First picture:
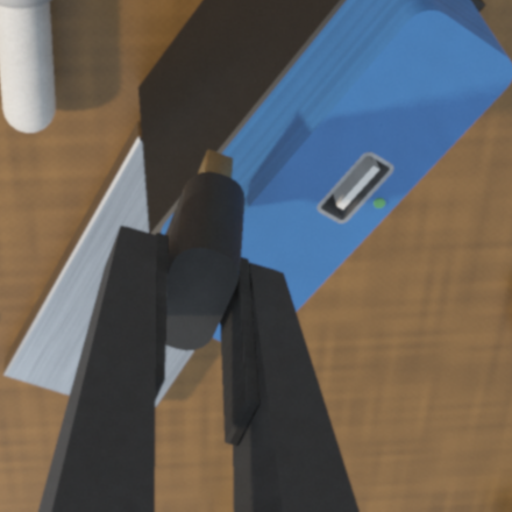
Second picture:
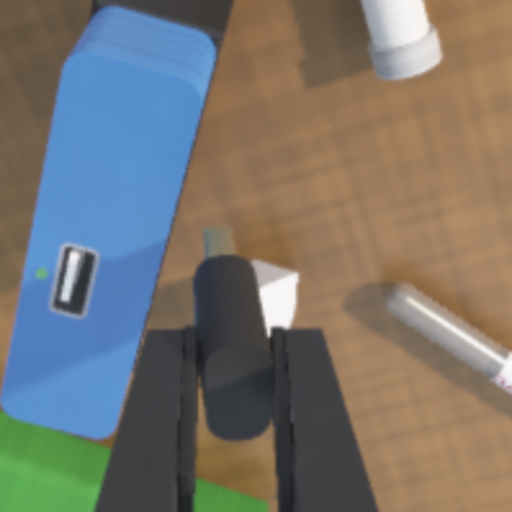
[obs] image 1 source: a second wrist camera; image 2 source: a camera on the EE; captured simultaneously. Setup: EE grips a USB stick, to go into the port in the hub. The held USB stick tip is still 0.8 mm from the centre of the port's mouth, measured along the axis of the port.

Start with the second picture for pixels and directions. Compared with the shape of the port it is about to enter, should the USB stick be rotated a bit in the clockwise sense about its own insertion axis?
Yes
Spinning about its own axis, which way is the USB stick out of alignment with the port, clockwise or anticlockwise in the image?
It's out anticlockwise.
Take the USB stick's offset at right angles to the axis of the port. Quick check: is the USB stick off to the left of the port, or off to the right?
It's off to the right.
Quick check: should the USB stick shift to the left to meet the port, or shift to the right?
It should shift to the left.
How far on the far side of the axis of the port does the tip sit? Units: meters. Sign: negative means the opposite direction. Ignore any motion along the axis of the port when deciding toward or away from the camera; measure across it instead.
-0.0125
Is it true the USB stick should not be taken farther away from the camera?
No
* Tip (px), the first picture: (208, 183)
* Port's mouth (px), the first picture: (355, 188)
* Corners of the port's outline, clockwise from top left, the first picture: (367, 154), (391, 168), (342, 221), (319, 208)
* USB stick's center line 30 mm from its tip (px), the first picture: (195, 284)
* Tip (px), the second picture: (218, 258)
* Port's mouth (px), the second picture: (73, 281)
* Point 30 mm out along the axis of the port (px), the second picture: (31, 389)
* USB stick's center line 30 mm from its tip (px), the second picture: (236, 375)
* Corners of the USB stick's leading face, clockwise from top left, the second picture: (203, 227), (231, 226), (232, 288), (204, 290)
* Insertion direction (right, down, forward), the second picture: [0.07, -0.53, 0.84]
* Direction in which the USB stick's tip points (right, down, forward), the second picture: [-0.11, -0.57, 0.81]
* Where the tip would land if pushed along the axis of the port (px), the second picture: (218, 256)
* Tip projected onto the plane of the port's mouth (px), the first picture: (207, 181)
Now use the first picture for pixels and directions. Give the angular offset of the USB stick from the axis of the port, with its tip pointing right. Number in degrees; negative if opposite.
+7
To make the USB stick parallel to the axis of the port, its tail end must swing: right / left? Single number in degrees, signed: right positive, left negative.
+7
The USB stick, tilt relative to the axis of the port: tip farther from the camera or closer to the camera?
Farther
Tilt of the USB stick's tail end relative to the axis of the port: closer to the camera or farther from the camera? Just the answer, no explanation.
Closer
